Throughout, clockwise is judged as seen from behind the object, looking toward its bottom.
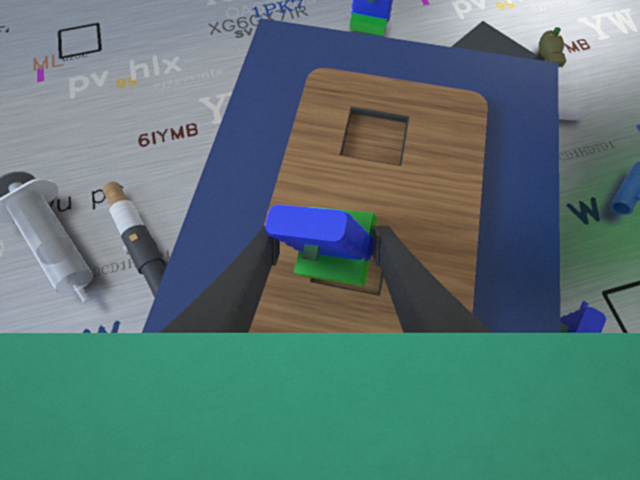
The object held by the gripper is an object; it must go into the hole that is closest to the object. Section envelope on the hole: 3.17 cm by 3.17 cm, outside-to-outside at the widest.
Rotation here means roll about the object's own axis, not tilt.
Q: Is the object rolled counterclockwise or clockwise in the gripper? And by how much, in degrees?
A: 12° clockwise
